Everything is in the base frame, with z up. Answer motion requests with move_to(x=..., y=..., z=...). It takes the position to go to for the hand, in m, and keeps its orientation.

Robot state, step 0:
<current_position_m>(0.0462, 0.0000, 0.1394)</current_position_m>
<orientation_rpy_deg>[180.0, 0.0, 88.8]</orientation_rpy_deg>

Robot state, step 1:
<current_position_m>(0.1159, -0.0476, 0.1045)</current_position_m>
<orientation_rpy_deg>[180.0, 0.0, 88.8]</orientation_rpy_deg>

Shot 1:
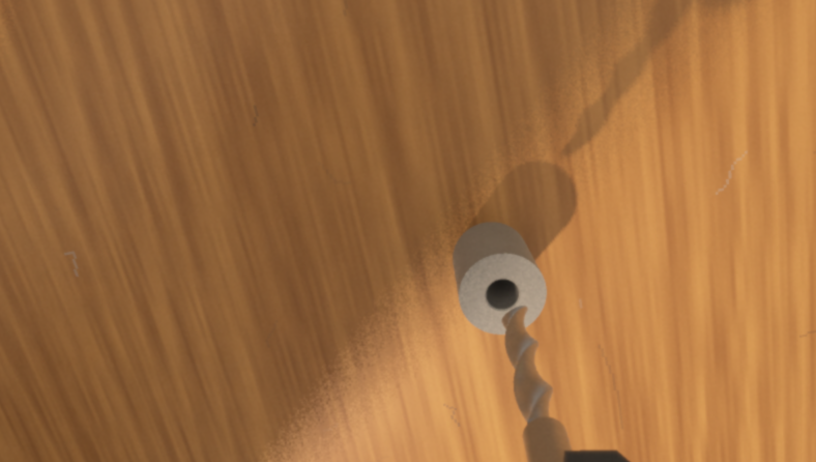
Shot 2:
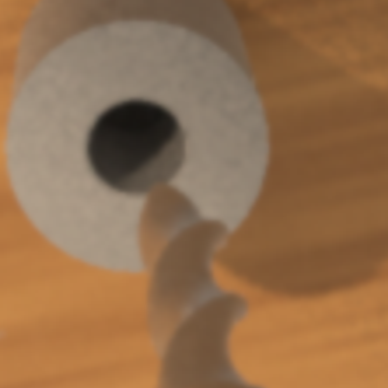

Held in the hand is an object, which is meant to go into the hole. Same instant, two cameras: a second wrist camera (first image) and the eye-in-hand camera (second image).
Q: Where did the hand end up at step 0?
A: (0.0462, 0.0000, 0.1394)
